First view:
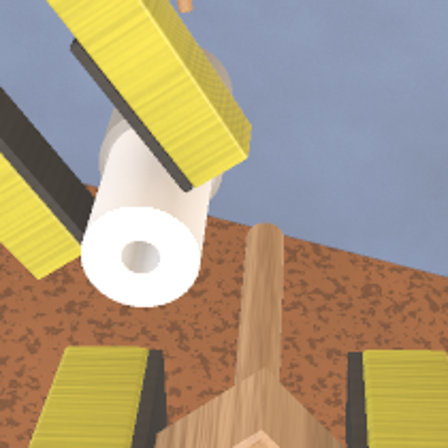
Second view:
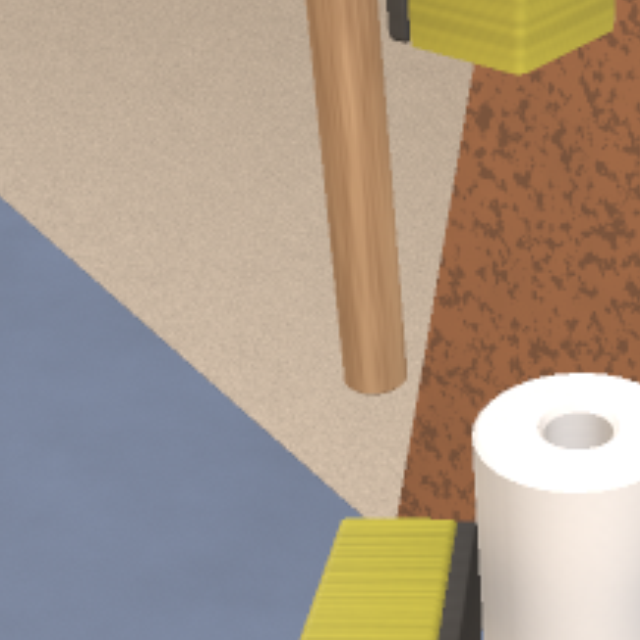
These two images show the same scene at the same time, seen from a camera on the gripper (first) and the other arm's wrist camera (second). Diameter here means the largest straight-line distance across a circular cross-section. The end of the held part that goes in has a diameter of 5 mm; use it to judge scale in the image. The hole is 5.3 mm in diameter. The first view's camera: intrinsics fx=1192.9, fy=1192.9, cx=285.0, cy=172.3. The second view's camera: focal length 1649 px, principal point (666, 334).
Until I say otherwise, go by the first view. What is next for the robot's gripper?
Shift the held part 16.2 mm to the left and 6.4 mm away from the viewer. Then push it straight in.
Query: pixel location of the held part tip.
(265, 237)
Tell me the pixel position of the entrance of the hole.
(140, 259)
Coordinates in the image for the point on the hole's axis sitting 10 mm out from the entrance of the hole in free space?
(130, 302)
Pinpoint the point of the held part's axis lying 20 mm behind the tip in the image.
(260, 326)
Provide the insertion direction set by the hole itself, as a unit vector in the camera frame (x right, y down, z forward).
[0.02, -0.48, 0.87]
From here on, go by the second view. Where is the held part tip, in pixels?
(376, 380)
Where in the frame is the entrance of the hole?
(578, 426)
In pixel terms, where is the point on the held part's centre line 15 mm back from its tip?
(360, 210)
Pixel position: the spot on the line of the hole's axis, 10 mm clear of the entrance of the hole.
(576, 312)
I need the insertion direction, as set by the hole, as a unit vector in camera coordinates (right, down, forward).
[-0.01, 0.86, 0.51]
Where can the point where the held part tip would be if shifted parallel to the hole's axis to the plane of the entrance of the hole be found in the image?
(376, 381)
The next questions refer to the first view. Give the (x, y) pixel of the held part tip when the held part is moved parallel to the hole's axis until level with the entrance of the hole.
(265, 236)
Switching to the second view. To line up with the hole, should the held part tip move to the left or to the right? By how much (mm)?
Right, 15.4 mm
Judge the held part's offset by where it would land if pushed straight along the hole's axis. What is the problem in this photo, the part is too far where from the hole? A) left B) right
A
